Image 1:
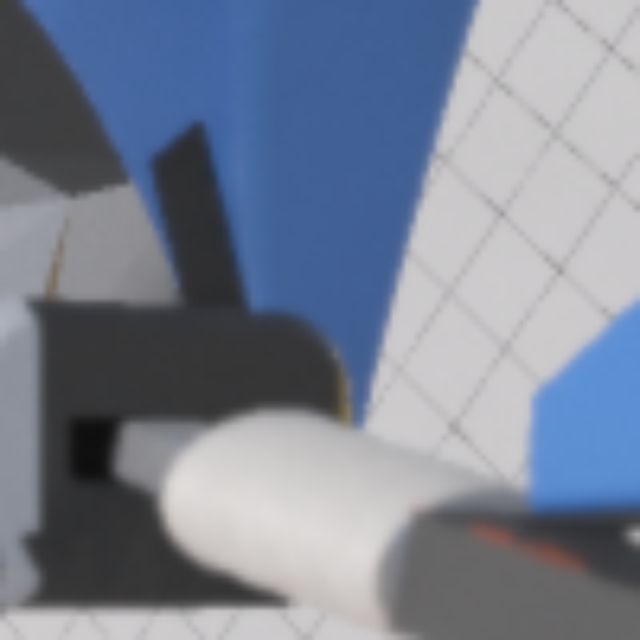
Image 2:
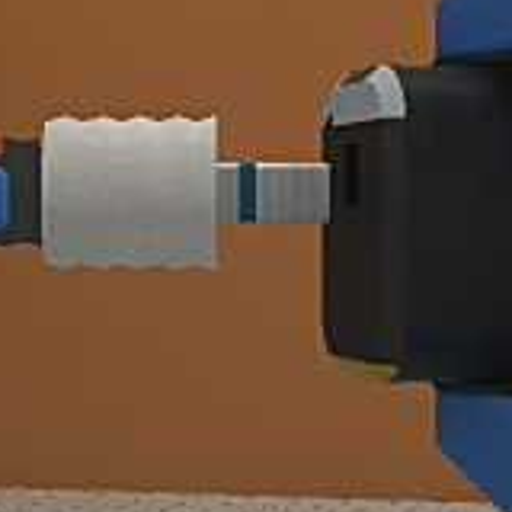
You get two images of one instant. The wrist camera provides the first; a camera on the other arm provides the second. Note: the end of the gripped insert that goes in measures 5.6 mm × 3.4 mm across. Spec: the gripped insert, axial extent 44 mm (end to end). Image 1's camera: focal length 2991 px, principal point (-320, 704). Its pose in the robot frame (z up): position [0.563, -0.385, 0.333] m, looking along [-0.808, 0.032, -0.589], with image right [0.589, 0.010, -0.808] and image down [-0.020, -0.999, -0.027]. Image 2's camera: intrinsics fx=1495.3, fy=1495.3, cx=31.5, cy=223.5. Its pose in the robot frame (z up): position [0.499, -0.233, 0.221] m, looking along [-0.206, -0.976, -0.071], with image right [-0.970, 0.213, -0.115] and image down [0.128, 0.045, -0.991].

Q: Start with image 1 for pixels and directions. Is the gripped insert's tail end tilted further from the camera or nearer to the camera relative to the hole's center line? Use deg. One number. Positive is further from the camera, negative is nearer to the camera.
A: -2

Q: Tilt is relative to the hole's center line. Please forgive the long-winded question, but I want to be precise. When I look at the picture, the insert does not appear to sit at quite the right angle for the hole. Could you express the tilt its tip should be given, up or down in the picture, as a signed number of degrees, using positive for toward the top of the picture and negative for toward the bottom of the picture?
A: -16°

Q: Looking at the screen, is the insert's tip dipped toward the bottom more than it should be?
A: No

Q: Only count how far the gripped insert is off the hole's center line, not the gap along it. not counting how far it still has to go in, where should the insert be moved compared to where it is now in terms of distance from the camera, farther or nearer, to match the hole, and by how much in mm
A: nearer, 2 mm

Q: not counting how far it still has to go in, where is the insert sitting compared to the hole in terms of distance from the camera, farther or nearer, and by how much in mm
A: farther, 2 mm

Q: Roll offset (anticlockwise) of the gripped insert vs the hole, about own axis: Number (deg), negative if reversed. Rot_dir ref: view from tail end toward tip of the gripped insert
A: 0
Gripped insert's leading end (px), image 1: (157, 450)
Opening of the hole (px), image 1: (108, 449)
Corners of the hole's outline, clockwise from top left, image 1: (65, 414), (150, 417), (150, 483), (66, 481)
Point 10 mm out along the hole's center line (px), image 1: (219, 438)
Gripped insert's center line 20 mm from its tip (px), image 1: (387, 536)
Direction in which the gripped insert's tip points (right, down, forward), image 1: [-0.46, -0.29, 0.84]
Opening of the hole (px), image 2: (351, 175)
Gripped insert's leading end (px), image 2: (328, 193)
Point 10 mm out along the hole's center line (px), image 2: (250, 174)
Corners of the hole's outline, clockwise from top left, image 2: (343, 144), (359, 142), (359, 206), (343, 206)
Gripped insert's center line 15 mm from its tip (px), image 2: (169, 192)
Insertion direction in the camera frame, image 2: [0.98, 0.00, 0.18]
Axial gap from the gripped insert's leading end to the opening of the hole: 2 mm
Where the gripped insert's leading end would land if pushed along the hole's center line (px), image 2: (350, 193)
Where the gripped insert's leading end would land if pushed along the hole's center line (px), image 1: (133, 452)
